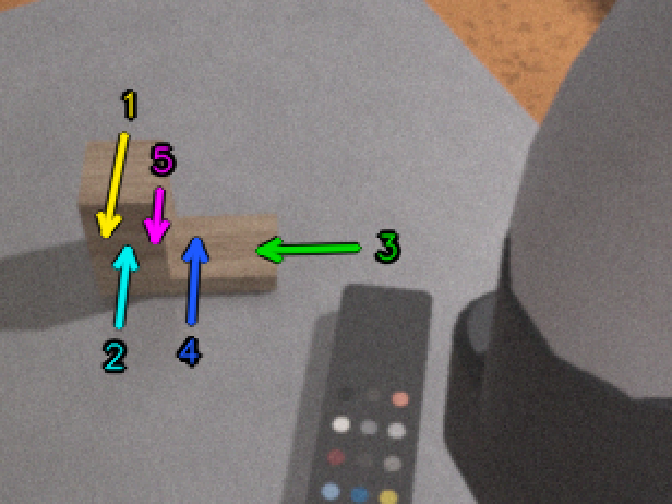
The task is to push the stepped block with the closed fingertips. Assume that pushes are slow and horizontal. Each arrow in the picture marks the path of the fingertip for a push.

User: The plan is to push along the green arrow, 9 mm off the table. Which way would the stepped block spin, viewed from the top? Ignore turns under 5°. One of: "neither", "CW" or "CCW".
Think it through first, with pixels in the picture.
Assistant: The push goes from (357, 247) to (261, 250).
In the picture, it goes mostly left.
The center of mass is at (150, 225). Projected to the push's height, it's at (155, 250).
The push's line passes through the center of mass.
Pushing left, through the center of mass, slides it with almost no turn.
Answer: neither
